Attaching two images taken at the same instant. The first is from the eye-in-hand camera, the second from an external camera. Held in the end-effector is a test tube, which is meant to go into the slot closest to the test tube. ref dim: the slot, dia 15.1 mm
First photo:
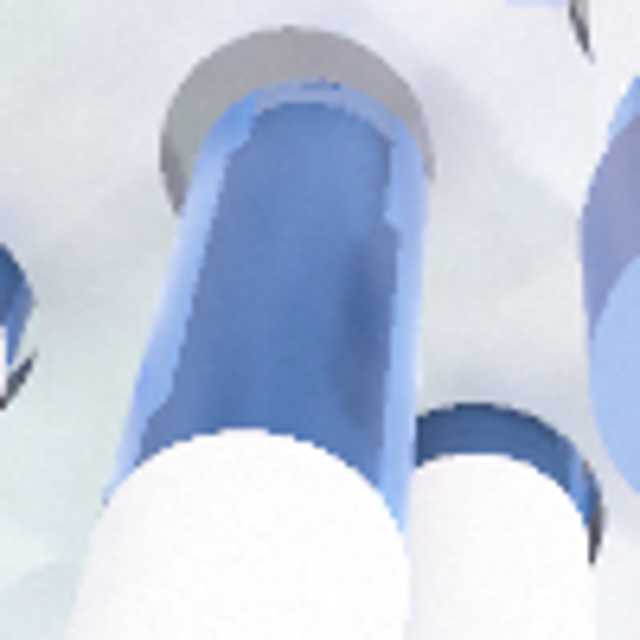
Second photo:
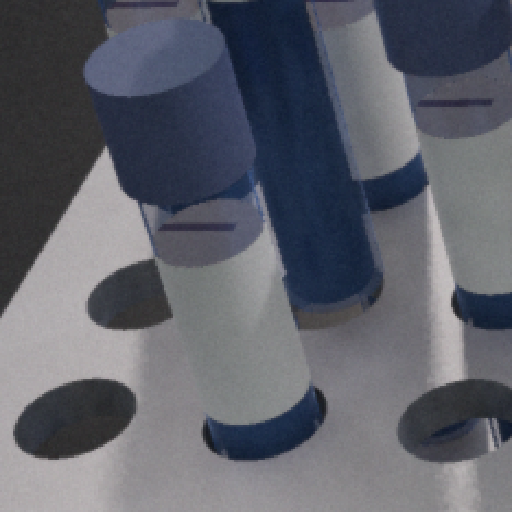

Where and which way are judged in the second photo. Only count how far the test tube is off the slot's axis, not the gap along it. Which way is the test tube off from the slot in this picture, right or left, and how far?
Right, 1.5 mm

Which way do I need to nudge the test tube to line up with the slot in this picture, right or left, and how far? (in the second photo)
Left, 1.5 mm
